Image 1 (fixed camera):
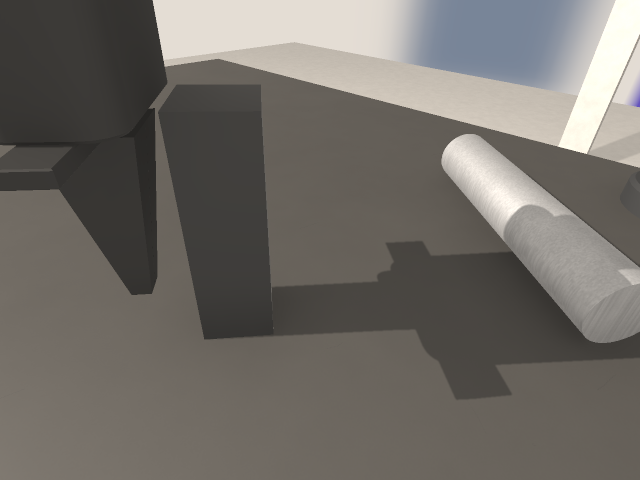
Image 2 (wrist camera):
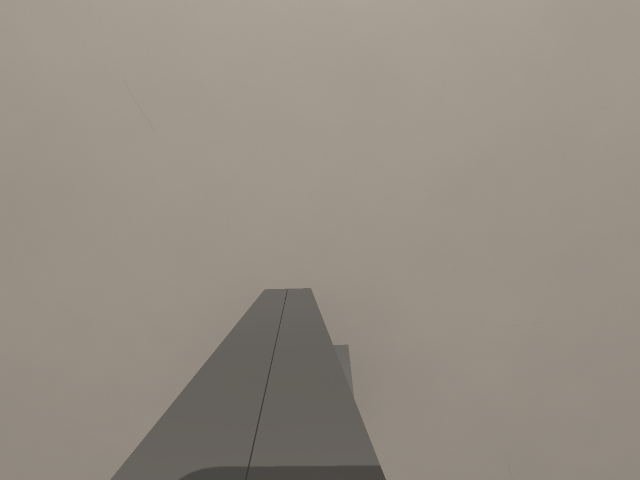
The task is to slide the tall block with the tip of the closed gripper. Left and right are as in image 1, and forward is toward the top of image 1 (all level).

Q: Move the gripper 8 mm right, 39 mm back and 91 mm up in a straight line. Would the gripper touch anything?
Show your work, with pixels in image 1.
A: Path of the gripper's tip: [145, 287] to [50, 137]
Height above the table: 21 mm to 112 mm
Nothing is in the way.
Answer: No
